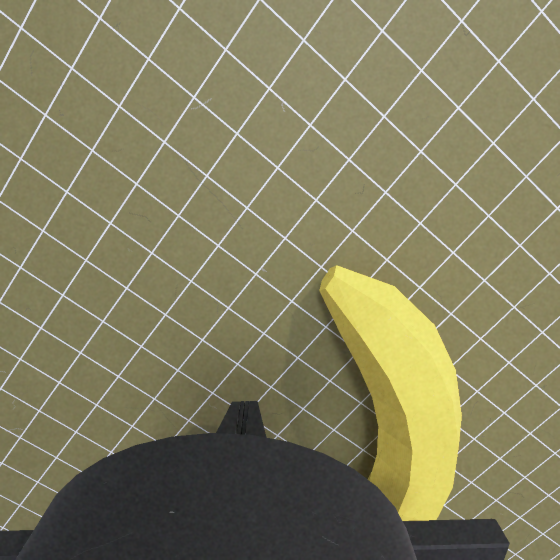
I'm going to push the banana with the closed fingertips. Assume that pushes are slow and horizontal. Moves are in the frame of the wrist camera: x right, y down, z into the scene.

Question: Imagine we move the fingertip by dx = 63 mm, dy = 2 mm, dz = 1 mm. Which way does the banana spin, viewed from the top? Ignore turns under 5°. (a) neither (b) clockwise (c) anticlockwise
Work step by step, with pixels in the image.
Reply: The push goes from (245, 405) to (424, 409).
In the image, it goes mostly right.
The center of mass is at (402, 421). Projected to the push's height, it's at (404, 425).
The push's line passes above the center of mass.
Pushing right, above the center of mass, turns it clockwise.
Answer: b

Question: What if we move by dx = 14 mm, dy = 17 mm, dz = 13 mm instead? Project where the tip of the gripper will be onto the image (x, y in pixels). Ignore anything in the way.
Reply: (285, 439)

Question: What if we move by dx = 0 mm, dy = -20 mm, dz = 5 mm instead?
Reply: (246, 344)

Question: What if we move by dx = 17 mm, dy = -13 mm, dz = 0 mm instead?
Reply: (292, 368)
